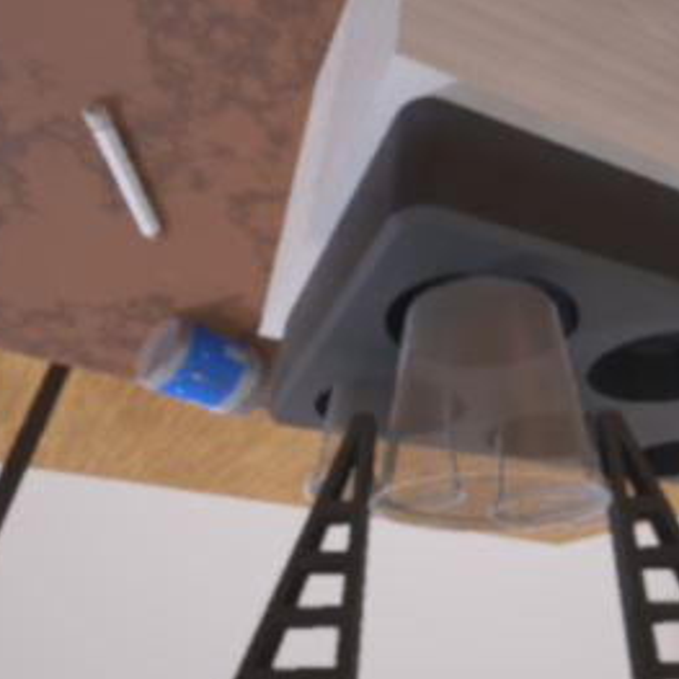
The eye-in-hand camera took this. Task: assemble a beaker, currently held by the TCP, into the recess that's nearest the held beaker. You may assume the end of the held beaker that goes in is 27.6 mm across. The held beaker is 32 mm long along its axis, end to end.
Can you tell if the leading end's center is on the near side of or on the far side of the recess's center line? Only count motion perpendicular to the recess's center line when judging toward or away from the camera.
Near side

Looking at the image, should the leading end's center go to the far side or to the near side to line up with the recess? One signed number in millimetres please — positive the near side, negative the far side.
-3.7

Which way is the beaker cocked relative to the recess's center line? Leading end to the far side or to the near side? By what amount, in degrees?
0.0°
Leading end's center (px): x=482, y=318
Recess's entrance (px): x=481, y=324
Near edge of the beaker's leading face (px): x=480, y=277
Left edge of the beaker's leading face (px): x=408, y=321
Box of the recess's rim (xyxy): [384, 269, 579, 367]
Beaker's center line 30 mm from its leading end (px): x=489, y=491
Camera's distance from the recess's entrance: 11.4 cm
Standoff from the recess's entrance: 0.8 mm
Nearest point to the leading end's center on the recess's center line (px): x=482, y=328
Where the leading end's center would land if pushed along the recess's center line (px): x=482, y=315
